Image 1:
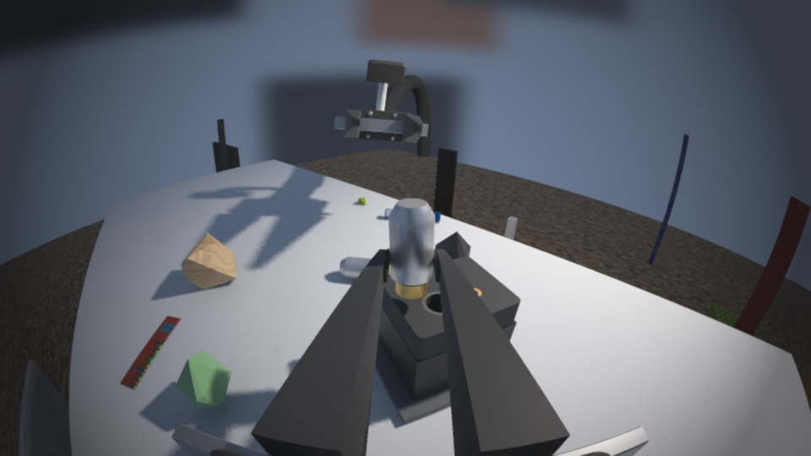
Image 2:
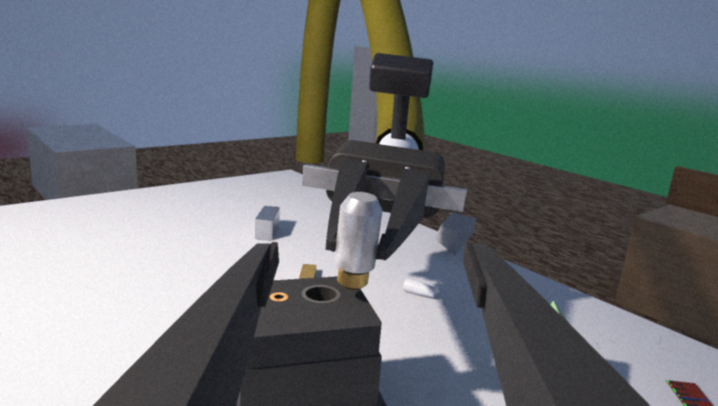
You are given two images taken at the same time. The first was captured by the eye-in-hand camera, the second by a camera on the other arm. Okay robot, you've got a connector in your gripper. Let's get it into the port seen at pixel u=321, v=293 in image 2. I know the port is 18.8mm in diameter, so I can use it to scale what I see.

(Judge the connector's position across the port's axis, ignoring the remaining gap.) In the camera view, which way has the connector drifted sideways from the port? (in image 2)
To the right
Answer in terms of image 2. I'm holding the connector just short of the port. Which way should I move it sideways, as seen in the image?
Left.
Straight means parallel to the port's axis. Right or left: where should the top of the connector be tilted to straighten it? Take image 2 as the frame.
left
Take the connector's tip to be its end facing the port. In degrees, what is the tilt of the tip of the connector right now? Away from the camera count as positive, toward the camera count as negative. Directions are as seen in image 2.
+2°
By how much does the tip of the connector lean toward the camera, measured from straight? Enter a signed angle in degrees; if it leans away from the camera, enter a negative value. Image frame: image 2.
-2°
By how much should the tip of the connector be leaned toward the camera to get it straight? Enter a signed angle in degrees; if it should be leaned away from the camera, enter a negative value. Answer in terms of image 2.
2°
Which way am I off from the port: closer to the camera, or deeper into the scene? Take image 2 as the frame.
Closer to the camera.
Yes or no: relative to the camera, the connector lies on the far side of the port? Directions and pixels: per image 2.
No
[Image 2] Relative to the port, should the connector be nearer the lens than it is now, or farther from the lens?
Farther
